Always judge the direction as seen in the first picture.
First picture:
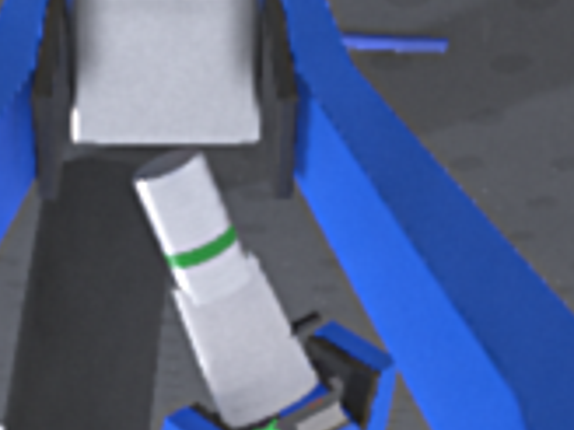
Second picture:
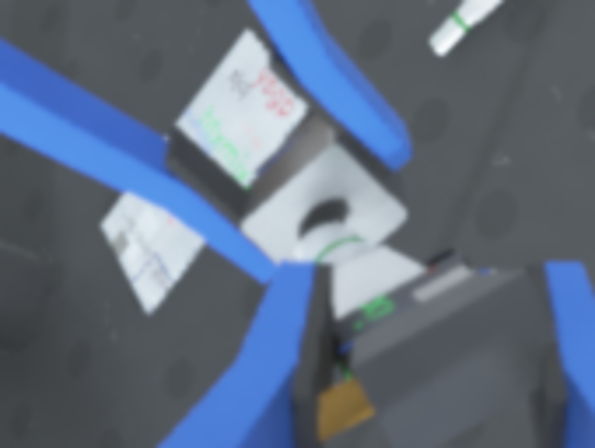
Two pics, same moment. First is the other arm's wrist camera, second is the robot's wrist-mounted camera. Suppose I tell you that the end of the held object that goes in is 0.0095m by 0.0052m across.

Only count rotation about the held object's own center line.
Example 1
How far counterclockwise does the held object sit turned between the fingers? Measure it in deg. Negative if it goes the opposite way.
-26
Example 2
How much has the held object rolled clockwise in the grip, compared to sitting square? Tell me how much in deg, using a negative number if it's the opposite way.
26
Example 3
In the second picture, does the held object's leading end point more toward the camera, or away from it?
away
